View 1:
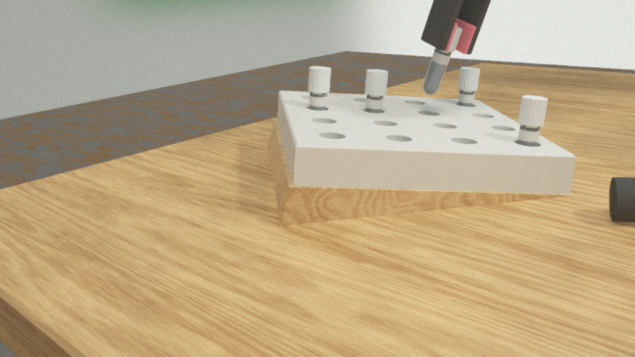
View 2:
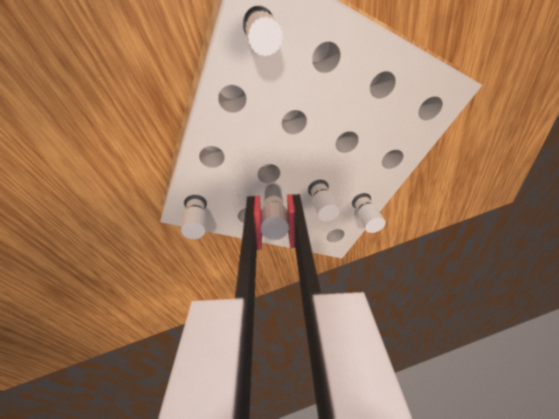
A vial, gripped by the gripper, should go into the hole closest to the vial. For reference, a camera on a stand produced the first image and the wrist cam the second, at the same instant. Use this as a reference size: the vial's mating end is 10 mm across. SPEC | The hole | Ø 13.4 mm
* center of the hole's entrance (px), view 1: (428,113)
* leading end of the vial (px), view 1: (428,94)
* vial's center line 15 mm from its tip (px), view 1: (436,70)
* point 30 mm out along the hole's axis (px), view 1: (434,62)
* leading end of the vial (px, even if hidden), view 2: (272,187)
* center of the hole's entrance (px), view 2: (268,173)
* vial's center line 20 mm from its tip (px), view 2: (273,204)
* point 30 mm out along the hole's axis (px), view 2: (276,206)
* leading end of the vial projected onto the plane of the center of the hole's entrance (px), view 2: (270,176)
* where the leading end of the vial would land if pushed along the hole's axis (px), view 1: (426,112)
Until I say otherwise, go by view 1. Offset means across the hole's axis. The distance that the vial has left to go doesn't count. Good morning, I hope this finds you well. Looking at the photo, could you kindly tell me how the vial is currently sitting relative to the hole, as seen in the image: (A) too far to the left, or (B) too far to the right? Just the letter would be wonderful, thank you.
A
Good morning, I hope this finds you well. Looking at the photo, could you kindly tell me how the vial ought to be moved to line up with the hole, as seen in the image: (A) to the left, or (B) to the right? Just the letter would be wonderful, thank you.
B
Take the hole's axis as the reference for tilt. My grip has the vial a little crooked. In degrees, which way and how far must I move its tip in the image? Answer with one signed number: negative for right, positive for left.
-12°
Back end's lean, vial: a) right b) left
a
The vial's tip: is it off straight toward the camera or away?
Away, by 4°.
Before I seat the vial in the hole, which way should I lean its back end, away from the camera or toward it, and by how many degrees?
Away from the camera, by 4 degrees.
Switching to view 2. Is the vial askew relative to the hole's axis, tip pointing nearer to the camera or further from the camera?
further
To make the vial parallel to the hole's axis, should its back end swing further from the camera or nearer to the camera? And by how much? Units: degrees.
12° further
